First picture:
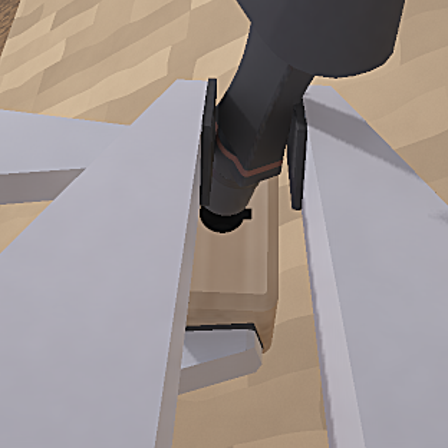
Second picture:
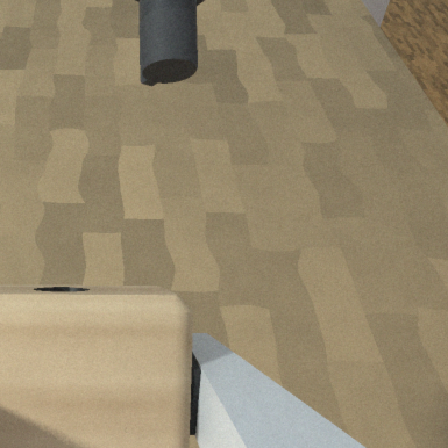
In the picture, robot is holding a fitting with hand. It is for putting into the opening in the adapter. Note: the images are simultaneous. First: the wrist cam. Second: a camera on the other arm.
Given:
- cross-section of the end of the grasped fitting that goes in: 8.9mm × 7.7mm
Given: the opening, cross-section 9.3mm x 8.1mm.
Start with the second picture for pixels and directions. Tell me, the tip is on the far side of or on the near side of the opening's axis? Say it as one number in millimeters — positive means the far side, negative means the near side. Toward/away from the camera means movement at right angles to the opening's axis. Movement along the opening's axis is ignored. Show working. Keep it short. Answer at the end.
The second picture: tip at x=169, y=71, opening at x=61, y=289
The first picture: tip at x=222, y=192, opening at x=222, y=212
Let g be the gap along the axis, d the offset away from the second picture's camera, and s the offset to the right in the second picture
s ≈ 14.3 mm
In the second picture it looks 29.9 mm out along the axis: 1.0 g + 0.08 d - 0.01 s = 29.9
In the first picture it looks 0.0 mm across the axis (right is positive): 0.99 d - 0.12 s = 0.0
Solving: g = 29.9 mm, d = 1.7 mm
Answer: 1.7
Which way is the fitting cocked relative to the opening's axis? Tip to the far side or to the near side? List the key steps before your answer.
If it were straight, the fitting would be seen about 103° from end-on
It's seen about 115° from end-on
Its rear end leans 115 - 103 = 12° to the far side, so its tip points to the near side
Answer: near side
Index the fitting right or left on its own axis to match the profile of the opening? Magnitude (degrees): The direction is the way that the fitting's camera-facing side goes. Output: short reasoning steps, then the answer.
Across its tip, its midline runs from x=147, y=65 to x=190, y=77
Matched to the opening, that would run from x=141, y=71 to x=197, y=71
So it's rolled about 30° right
Answer: left, 30°
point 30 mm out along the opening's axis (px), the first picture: x=224, y=109
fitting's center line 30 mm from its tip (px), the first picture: x=283, y=50
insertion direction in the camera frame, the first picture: [-0.03, 0.66, 0.75]
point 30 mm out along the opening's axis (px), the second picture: x=63, y=69
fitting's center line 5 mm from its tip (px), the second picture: x=168, y=36
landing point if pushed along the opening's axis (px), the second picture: x=163, y=289
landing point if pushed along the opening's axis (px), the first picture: x=220, y=288
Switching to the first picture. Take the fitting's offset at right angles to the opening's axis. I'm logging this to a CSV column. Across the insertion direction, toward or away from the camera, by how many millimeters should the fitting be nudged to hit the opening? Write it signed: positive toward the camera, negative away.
-14.4
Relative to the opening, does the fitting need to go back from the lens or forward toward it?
Back from the lens, 14.4 mm.
